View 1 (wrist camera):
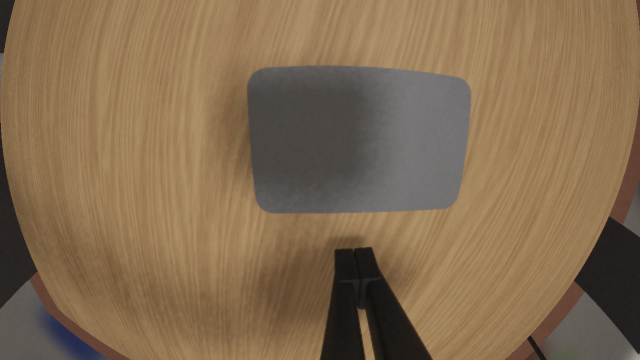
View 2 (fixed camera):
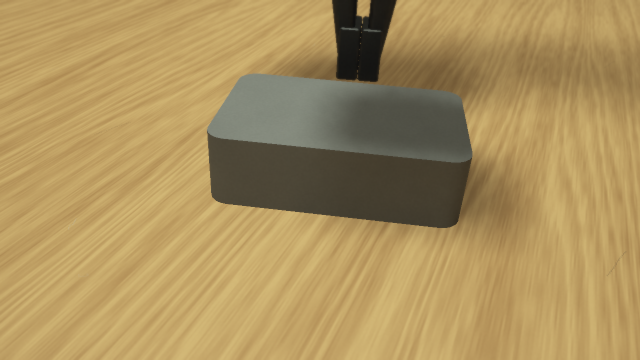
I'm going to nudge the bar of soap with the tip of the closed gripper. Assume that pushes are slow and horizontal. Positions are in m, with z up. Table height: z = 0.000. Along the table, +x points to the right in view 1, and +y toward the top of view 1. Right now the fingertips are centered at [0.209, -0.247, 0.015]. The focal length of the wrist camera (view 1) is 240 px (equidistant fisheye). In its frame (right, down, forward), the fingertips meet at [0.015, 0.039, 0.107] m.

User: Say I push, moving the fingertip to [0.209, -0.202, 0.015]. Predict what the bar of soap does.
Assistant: It slides along with almost no turn.
